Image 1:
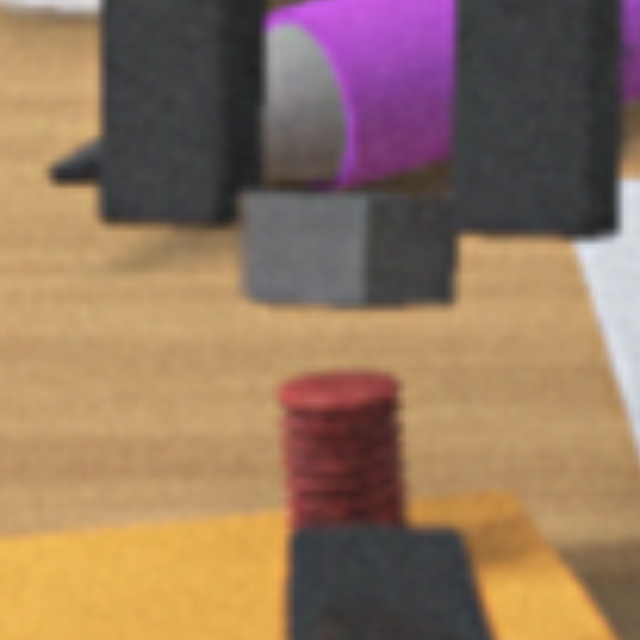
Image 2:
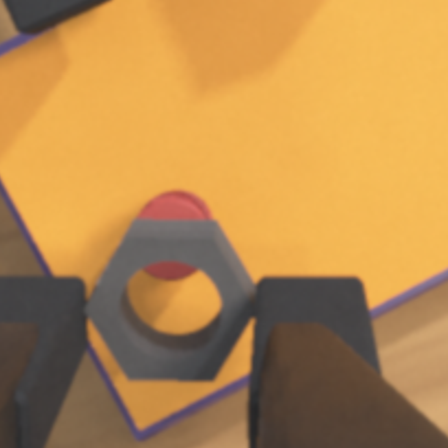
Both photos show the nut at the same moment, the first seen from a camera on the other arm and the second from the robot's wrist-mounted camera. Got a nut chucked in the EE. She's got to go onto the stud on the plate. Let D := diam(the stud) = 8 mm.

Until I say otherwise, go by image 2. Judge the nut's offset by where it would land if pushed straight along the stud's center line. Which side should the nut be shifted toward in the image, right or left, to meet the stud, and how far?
Left, 0.7 mm

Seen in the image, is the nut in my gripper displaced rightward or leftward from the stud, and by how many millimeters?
Rightward, 0.7 mm

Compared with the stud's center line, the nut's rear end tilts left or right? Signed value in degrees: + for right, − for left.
-2.1

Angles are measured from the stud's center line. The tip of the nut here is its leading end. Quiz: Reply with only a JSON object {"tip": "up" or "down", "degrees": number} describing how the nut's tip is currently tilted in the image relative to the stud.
{"tip": "up", "degrees": 8.9}

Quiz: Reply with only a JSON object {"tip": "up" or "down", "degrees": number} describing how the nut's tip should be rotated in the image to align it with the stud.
{"tip": "down", "degrees": 8.9}

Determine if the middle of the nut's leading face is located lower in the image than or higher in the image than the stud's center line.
Lower

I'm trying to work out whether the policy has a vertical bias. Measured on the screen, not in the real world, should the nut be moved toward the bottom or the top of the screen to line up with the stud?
Top
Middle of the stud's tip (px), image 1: [338, 383]
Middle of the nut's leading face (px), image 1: [345, 302]
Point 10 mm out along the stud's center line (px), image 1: [326, 223]
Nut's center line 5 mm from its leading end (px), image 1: [347, 223]
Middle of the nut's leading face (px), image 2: [176, 287]
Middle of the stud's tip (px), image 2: [171, 240]
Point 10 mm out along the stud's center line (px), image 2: [165, 252]
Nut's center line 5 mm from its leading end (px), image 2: [171, 304]
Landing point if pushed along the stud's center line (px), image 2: [178, 281]
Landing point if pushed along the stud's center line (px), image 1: [350, 368]

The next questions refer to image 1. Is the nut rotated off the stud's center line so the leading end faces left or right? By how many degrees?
5.3° left

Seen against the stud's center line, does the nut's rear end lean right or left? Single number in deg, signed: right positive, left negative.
5.3
